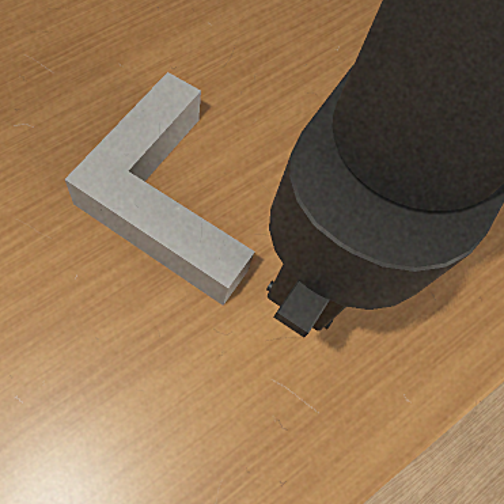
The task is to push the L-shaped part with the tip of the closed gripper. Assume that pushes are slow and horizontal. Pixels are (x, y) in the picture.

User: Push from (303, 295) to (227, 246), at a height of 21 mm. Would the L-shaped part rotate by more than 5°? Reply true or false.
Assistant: false
